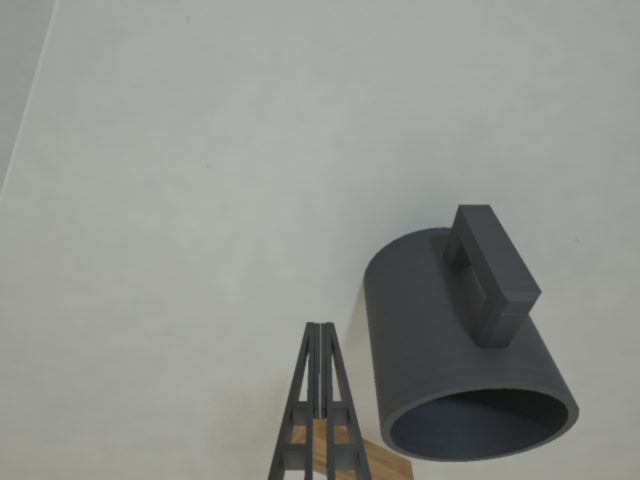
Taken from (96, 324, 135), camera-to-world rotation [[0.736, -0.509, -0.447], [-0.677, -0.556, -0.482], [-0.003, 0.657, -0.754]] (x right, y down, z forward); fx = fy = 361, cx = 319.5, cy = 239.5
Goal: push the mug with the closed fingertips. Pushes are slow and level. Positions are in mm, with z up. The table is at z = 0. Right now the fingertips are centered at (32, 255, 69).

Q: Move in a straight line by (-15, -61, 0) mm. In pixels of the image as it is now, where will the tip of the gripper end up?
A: (393, 407)

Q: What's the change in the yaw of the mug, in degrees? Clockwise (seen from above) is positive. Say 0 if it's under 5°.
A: -23

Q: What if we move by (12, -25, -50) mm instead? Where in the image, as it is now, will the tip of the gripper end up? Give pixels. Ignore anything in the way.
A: (380, 245)

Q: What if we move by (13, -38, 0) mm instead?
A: (421, 361)

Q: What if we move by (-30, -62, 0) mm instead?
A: (365, 419)

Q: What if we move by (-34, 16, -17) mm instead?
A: (223, 306)

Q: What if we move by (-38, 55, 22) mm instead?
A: (46, 370)

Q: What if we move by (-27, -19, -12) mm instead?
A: (301, 351)

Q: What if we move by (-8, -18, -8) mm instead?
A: (337, 341)

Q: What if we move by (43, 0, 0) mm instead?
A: (441, 262)
